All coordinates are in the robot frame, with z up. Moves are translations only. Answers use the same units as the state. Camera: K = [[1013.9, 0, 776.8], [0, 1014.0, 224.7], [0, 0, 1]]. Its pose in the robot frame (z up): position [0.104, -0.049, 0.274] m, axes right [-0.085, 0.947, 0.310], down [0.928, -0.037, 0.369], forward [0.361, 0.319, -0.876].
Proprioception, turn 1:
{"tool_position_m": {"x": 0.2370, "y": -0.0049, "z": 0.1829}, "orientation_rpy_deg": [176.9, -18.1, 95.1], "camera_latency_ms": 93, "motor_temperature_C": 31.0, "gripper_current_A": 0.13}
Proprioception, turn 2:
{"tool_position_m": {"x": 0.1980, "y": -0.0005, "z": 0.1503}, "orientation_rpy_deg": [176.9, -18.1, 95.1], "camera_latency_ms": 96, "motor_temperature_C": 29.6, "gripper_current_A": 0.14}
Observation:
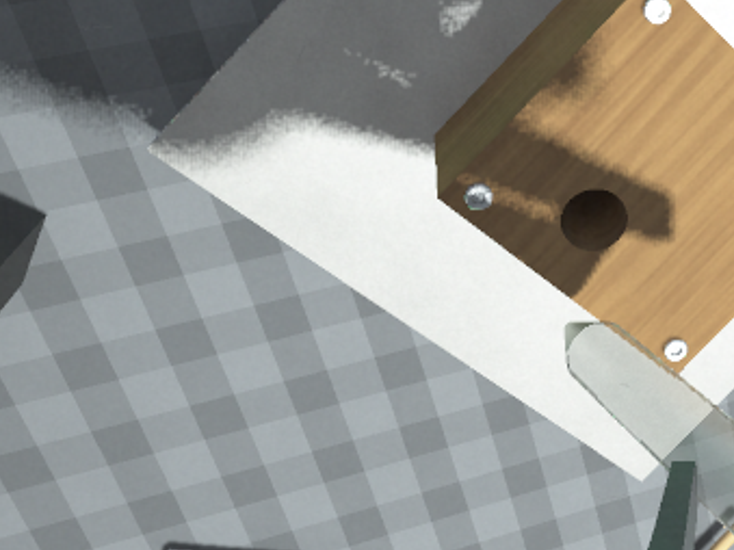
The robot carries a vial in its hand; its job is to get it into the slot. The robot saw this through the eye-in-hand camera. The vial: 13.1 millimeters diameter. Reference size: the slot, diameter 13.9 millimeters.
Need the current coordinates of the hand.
{"x": 0.1980, "y": -0.0005, "z": 0.1503}
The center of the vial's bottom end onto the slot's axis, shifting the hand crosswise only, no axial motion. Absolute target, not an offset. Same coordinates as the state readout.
{"x": 0.1810, "y": 0.0060, "z": 0.1503}
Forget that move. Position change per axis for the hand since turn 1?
{"x": -0.0390, "y": 0.0044, "z": -0.0326}
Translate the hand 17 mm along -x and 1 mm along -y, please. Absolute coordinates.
{"x": 0.1810, "y": -0.0015, "z": 0.1503}
